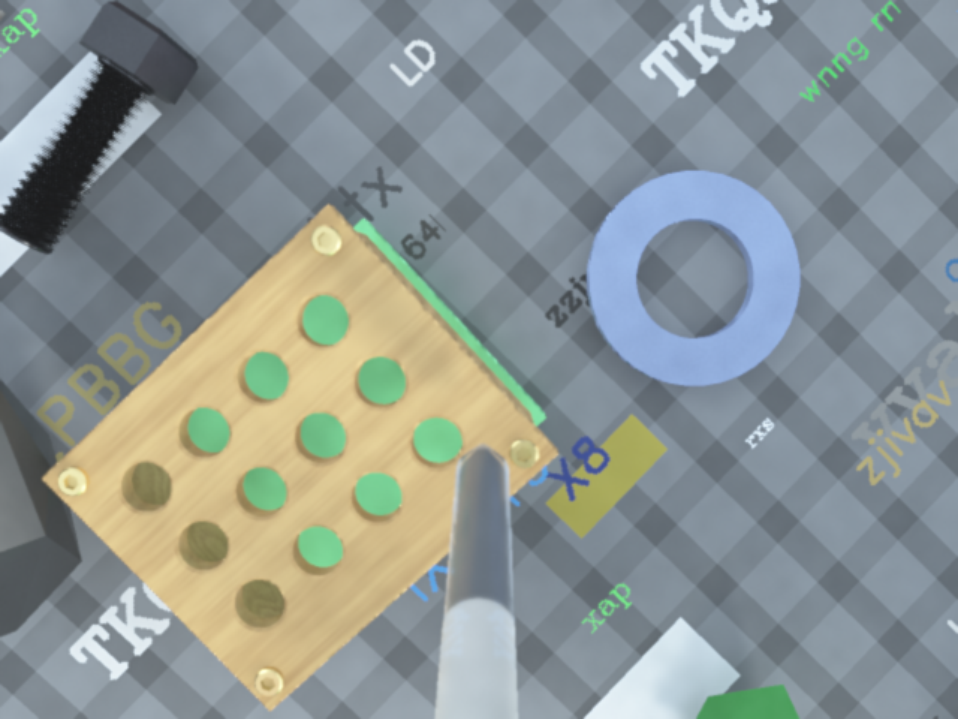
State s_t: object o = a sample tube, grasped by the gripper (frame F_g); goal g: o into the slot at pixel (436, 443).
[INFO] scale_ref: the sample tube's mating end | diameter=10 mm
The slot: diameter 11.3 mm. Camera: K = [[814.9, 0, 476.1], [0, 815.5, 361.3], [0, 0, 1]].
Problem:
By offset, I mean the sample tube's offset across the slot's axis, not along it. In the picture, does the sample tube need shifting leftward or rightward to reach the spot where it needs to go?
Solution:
It needs shifting leftward.
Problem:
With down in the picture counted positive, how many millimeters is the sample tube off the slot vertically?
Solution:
-1.7 mm
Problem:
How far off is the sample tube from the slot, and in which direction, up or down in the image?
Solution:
1.7 mm up
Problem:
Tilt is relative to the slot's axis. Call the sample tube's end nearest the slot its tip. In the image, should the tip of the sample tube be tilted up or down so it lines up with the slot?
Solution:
down
